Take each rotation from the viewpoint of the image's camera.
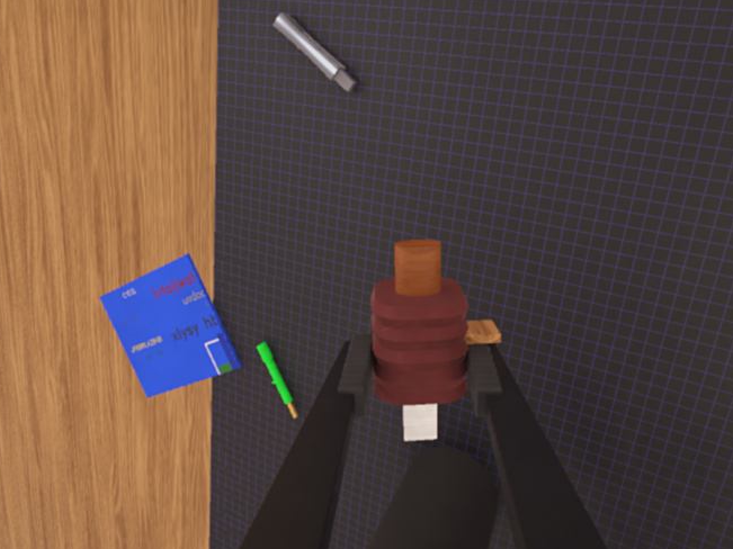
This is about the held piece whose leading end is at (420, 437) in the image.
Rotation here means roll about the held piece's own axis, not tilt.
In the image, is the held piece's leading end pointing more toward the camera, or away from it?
Away
